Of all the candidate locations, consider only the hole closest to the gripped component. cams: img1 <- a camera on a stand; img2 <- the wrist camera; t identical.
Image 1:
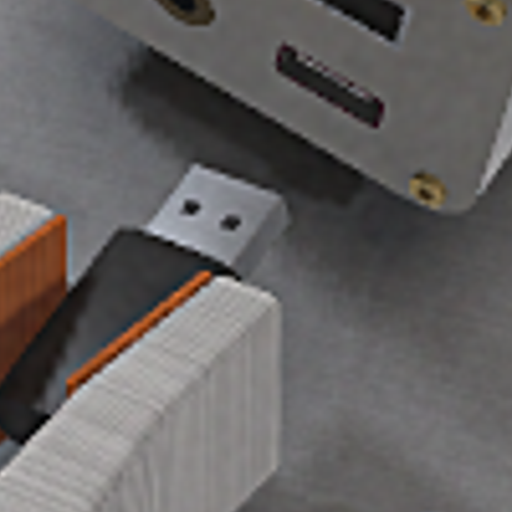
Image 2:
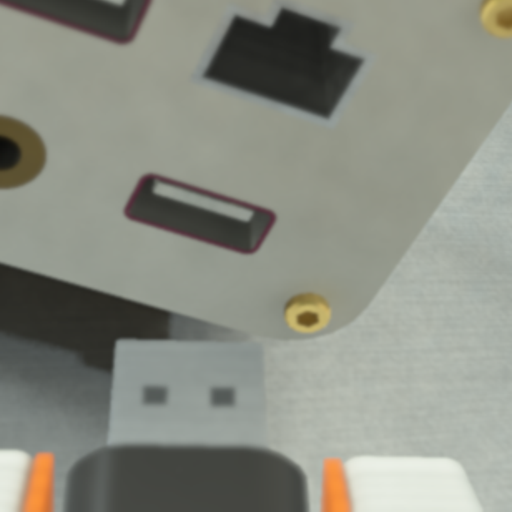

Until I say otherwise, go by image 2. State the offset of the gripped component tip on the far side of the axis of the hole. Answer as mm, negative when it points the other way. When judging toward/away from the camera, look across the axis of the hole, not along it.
-0.2

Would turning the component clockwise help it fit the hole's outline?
Yes.

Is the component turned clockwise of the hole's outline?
No.

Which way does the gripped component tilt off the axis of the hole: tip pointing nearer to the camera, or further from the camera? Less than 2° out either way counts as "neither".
neither

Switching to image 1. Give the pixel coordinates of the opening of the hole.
(329, 86)

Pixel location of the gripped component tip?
(242, 191)

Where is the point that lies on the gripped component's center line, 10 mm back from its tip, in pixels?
(194, 256)

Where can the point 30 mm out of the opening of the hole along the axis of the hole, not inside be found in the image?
(186, 277)

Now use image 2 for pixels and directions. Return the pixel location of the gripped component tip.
(189, 357)

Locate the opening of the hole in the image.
(200, 214)

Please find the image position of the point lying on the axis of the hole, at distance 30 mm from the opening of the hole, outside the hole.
(196, 495)

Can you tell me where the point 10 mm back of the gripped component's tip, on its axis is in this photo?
(187, 461)

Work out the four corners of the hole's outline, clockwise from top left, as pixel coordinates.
(146, 175), (273, 215), (251, 252), (126, 214)

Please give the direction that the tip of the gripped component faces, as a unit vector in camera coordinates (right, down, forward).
[-0.01, -0.57, 0.82]

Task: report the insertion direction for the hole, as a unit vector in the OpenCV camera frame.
[-0.01, -0.57, 0.82]

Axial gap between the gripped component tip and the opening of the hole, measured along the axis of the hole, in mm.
17.2 mm

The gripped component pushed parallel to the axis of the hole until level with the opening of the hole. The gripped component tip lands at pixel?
(192, 213)

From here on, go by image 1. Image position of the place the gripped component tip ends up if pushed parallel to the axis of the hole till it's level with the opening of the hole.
(323, 83)

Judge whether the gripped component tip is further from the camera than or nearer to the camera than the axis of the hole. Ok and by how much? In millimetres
0.3 mm further
